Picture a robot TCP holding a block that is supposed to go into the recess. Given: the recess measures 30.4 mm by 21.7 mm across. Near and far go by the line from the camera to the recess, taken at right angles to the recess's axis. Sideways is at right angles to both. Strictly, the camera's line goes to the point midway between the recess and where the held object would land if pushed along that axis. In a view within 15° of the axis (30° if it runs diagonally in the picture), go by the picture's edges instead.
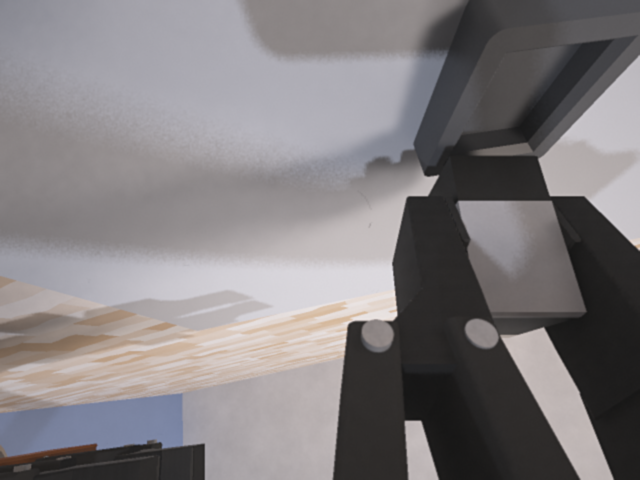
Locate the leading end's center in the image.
[468, 187]
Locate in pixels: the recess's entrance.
[522, 112]
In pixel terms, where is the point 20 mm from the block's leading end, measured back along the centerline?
[482, 256]
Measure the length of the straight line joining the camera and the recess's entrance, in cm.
9.6 cm
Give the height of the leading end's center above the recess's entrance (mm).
6
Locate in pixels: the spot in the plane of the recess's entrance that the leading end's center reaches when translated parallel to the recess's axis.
[460, 167]
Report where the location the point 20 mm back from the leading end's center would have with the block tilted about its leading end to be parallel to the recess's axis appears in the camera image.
[496, 255]
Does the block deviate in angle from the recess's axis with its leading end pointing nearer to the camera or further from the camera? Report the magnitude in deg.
6° further
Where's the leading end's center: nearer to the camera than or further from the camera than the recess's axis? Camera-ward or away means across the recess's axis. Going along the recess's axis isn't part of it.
Further
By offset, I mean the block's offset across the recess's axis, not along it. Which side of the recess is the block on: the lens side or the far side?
the far side
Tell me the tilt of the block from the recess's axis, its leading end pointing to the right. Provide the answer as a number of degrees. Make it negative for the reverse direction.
+8
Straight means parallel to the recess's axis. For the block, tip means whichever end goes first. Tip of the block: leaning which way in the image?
Right
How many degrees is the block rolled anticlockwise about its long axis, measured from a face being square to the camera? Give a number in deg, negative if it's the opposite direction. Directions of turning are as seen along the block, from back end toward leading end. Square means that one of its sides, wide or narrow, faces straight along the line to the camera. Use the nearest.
-27
